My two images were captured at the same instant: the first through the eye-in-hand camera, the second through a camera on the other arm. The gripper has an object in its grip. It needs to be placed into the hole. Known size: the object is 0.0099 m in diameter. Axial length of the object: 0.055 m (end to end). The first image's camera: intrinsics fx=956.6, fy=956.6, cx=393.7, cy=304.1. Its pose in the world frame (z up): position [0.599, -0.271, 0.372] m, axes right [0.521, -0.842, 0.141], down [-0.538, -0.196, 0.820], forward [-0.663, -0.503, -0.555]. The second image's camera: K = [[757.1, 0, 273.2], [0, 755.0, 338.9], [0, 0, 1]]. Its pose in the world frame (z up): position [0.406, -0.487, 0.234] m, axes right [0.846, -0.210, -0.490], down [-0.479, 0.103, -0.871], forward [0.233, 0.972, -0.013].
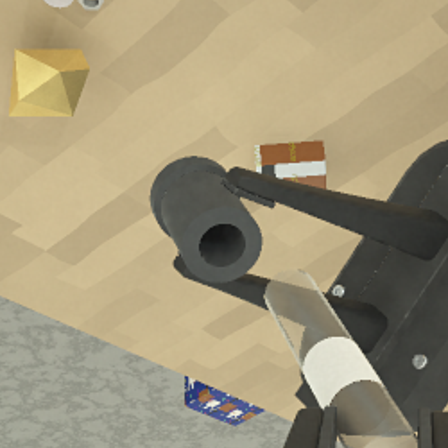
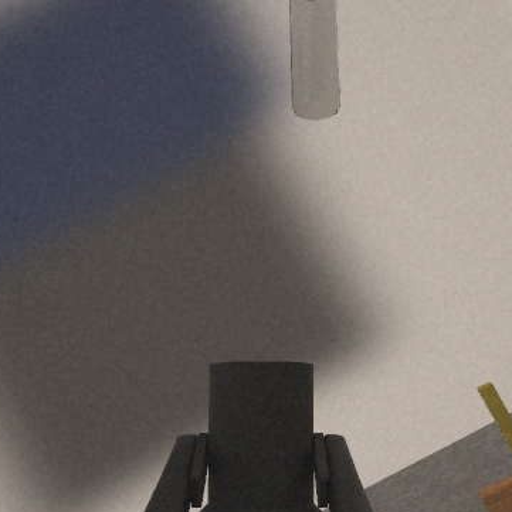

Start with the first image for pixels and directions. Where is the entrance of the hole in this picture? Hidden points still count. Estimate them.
(222, 245)
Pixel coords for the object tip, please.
(289, 291)
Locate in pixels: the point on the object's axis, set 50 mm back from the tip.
(379, 441)
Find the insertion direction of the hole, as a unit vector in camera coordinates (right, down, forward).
[-0.38, -0.44, 0.81]
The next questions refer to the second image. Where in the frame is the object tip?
(316, 110)
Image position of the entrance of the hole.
(261, 365)
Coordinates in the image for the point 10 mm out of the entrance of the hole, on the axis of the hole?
(261, 312)
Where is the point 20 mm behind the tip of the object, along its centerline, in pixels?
(313, 19)
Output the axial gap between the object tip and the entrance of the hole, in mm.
52.4 mm
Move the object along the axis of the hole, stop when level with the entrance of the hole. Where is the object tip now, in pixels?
(317, 367)
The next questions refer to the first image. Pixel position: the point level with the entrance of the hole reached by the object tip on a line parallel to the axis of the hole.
(222, 194)
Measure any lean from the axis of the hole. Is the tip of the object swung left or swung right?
It's swung right.
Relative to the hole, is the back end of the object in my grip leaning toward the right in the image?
No
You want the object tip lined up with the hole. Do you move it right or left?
Left
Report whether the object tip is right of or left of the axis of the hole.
Right
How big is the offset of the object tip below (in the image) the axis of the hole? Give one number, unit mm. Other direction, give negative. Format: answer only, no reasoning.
-12.8
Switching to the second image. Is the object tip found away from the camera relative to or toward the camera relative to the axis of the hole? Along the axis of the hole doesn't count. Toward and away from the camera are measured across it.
Away
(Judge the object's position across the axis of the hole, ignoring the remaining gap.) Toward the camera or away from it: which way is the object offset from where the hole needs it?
Away
